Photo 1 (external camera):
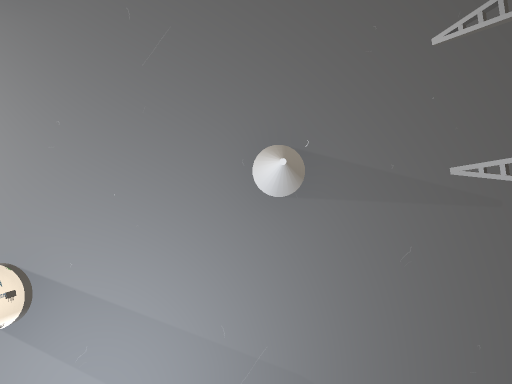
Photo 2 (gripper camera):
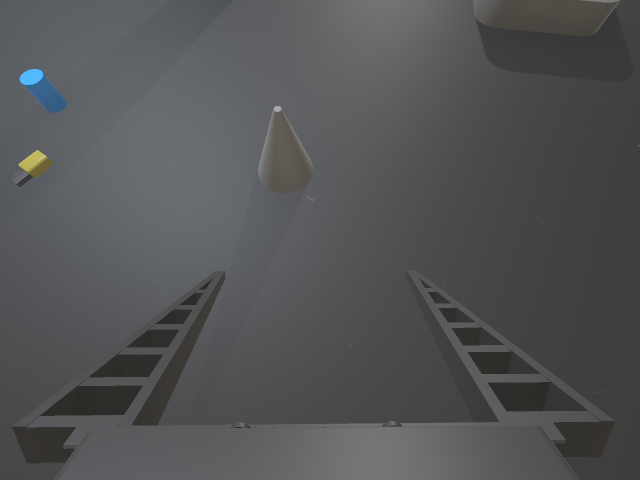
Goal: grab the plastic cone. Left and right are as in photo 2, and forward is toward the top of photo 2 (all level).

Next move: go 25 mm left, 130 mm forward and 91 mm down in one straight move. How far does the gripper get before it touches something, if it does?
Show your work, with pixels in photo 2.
Path of the gripper's tip: (315, 274) to (288, 166)
Height above the table: 79 mm to -12 mm
After 136 mm, a finger hits the table at (349, 178).
Answer: About 136 mm
